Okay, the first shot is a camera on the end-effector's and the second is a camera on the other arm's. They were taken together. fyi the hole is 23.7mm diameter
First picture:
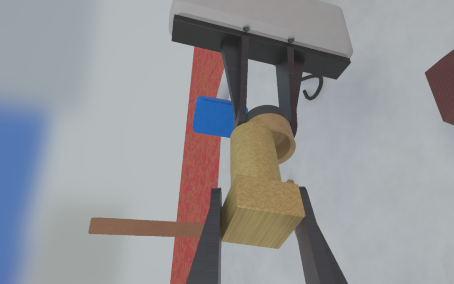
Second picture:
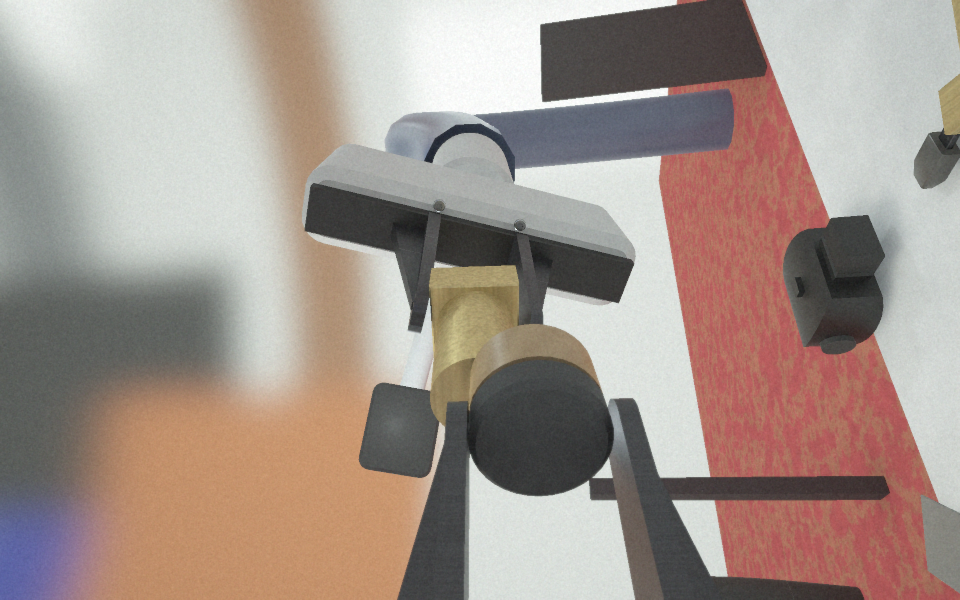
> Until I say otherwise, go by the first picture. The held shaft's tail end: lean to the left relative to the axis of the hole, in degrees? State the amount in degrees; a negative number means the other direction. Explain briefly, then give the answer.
Tip at [251, 138]
50 mm back along its center line: [259, 221]
If it were straight, that would be at [262, 221]
The difference has a component of 3.2 px to the left
At about 2.5 px/mm, that's 3.2 / 2.5 = 1.3 mm
Its tail end leans asin(1.3 / 50) = 1° that way, so its tip points to the right
So: 1

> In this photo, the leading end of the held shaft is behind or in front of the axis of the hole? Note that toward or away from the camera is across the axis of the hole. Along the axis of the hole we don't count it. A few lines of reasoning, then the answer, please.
The first picture: tip at [251, 138], hole at [269, 149]
The second picture: tip at [477, 399], hole at [532, 379]
Let g be the gap along the axis, d the offset away from the first picture's camera, and s the offset to the right in the first picture
s ≈ -8.8 mm
In the first picture it looks -7.2 mm out along the axis: 0.7 g + 0.71 d + 0.03 s = -7.2
In the second picture it looks -13.6 mm across the axis (right is positive): 0.55 d + 0.83 s = -13.6
Solving: g = 1.7 mm, d = -11.4 mm
So: in front

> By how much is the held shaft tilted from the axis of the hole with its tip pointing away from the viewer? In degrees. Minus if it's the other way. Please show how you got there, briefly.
If it were straight, the held shaft would be seen about 42° from end-on
It's seen about 42° from end-on
Its tail end leans 42 - 42 = 0°
So: 0

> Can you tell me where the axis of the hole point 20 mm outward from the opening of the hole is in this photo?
[275, 176]

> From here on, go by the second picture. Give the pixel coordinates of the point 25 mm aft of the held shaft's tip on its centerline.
[476, 347]

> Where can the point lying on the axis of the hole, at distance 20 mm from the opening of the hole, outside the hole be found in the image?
[526, 338]

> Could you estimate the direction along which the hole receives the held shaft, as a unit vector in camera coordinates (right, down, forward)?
[0.00, 0.42, -0.91]

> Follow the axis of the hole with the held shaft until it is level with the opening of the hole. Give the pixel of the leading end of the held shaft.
[477, 402]

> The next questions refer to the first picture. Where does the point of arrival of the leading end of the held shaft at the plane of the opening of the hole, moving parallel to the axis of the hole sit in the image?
[251, 137]

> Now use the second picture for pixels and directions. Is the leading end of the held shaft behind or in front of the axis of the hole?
behind

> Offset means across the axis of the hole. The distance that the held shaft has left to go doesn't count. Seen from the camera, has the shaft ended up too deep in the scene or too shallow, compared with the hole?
Too deep
